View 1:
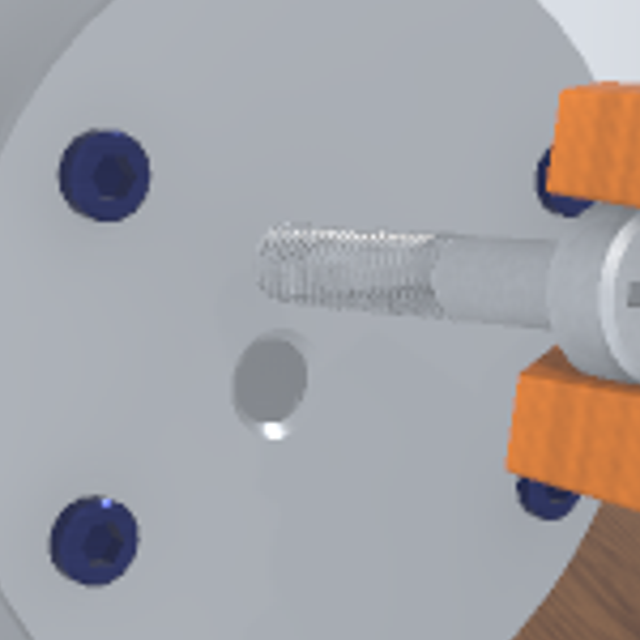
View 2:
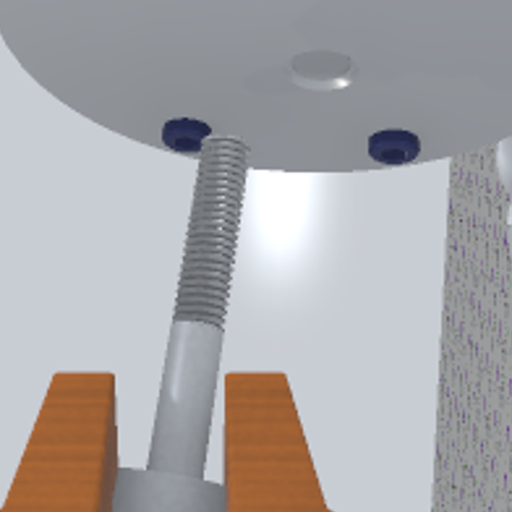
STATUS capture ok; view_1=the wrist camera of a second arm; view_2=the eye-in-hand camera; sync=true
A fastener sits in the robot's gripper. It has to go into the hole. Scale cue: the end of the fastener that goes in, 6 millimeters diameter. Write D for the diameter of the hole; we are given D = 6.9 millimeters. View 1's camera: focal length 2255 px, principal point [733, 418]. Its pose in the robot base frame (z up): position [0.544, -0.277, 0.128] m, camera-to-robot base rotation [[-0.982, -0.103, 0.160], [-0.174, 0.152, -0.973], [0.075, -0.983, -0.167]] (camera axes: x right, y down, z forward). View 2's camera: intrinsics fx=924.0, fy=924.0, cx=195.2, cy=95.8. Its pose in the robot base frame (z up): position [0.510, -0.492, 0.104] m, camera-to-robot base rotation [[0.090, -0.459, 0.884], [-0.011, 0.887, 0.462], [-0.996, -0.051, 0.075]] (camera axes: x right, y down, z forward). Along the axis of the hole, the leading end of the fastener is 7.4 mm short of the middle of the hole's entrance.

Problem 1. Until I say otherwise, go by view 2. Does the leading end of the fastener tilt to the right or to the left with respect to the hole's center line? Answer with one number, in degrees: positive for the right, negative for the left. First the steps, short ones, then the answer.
Leading end at [226, 143]
30 mm back along its center line: [185, 404]
If it were straight, that would be at [207, 404]
The difference has a component of 22.8 px to the left
At about 9.67 px/mm, that's 22.8 / 9.67 = 2.4 mm
Its tail end leans asin(2.4 / 30) = 5° that way, so its leading end points to the right
Answer: 5
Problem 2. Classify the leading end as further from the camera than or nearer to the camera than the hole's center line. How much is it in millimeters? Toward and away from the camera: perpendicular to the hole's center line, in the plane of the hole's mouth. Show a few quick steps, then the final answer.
View 2: leading end at [226, 143], hole at [321, 71]
View 1: leading end at [285, 263], hole at [278, 383]
Let g be the gap along the axis, d the offset away from view 2's camera, and s the offset to the right in view 2
s ≈ -10.6 mm
In view 2 it looks 8.7 mm out along the axis: 0.85 g + 0.52 d + 0.03 s = 8.7
In view 1 it looks -1.8 mm out along the axis: 0.61 g - 0.76 d + 0.22 s = -1.8
Solving: g = 7.4 mm, d = 5.2 mm
Answer: 5.2 mm further
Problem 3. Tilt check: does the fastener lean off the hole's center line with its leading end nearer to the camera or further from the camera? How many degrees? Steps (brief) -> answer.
If it were straight, the fastener would be seen about 63° from end-on
It's seen about 66° from end-on
Its tail end leans 66 - 63 = 3° further from the camera, so its leading end points nearer to the camera
Answer: 3° nearer
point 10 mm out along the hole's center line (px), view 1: [356, 404]
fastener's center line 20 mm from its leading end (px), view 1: [448, 276]
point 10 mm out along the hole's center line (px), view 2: [319, 147]
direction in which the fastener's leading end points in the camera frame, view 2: [0.16, -0.88, 0.44]
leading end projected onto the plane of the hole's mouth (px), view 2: [230, 89]
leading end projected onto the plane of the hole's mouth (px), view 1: [227, 251]
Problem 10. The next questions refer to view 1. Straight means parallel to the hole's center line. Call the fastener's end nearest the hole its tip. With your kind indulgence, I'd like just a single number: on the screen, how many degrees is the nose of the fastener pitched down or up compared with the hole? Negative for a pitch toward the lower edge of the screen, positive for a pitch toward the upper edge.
-4°
